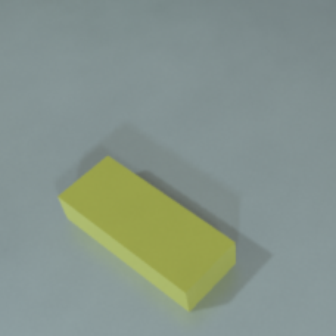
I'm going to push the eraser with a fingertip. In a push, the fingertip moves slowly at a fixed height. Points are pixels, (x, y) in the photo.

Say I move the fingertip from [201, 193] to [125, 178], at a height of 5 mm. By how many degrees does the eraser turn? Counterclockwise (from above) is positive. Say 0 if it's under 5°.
7
